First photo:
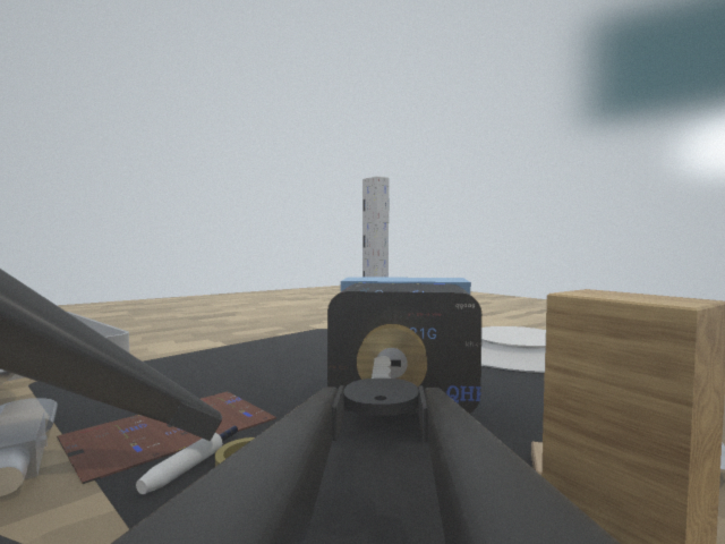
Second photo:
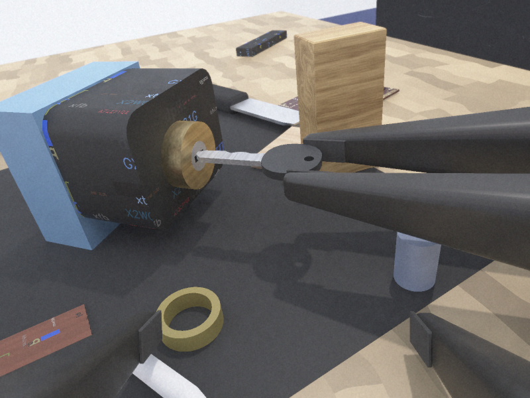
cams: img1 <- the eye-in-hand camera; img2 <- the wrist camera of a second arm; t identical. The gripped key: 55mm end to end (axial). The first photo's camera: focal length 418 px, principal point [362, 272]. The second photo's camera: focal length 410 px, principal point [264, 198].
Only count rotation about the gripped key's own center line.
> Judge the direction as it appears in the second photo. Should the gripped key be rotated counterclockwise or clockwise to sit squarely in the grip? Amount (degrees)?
0.0°
